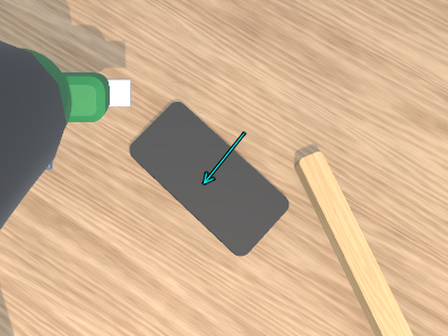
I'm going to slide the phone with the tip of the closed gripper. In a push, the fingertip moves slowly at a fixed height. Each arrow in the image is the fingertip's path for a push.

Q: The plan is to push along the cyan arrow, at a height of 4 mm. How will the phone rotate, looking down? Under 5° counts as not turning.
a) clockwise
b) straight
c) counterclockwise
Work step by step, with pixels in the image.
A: The push goes from (244, 133) to (204, 182).
In the image, it goes mostly down.
The center of mass is at (207, 177).
The push's line passes through the center of mass.
Pushing down, through the center of mass, slides it with almost no turn.
Answer: b
